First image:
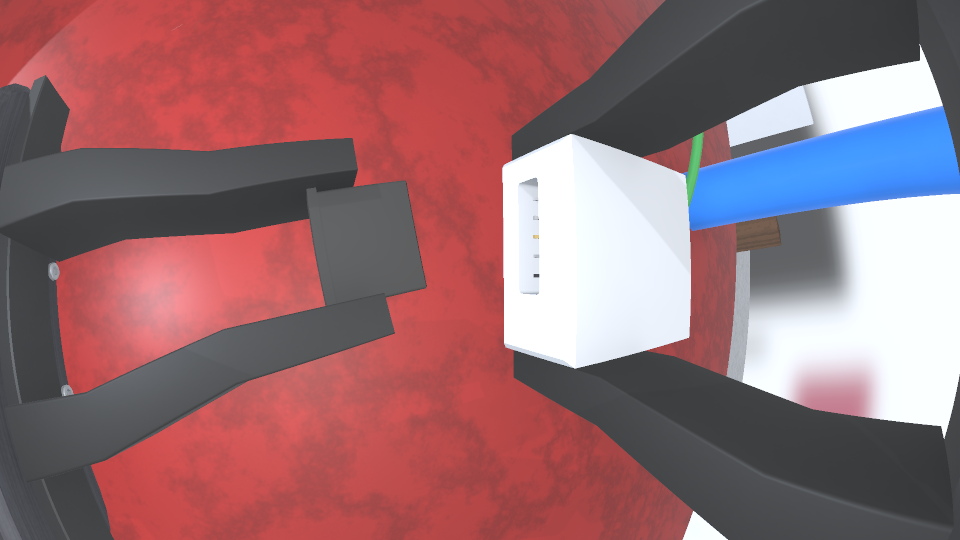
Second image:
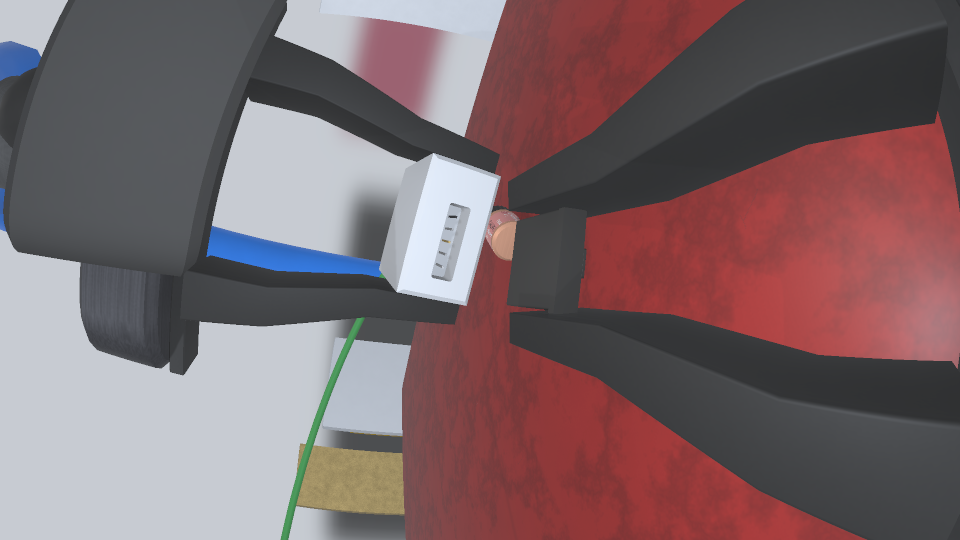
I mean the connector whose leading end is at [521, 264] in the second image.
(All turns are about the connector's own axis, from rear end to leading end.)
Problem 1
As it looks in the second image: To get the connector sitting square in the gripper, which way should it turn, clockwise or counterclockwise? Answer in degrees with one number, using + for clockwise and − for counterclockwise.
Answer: -8.8

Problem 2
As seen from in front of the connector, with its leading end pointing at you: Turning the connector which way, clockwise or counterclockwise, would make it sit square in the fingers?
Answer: Clockwise

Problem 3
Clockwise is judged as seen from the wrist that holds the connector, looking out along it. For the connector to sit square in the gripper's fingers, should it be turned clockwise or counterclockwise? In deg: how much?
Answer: Counterclockwise, 8.8 deg
